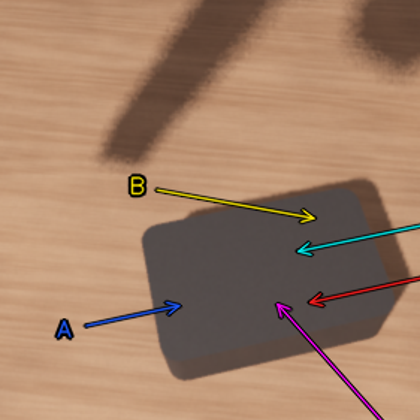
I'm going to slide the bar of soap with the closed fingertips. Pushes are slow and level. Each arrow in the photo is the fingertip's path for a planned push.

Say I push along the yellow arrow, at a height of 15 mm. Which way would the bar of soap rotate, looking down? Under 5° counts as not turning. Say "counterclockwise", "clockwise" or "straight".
clockwise
